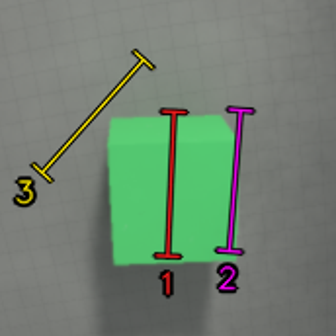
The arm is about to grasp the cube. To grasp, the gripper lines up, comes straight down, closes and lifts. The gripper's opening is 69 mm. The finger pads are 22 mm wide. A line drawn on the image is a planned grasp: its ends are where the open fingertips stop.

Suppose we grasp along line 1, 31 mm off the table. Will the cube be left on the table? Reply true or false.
false
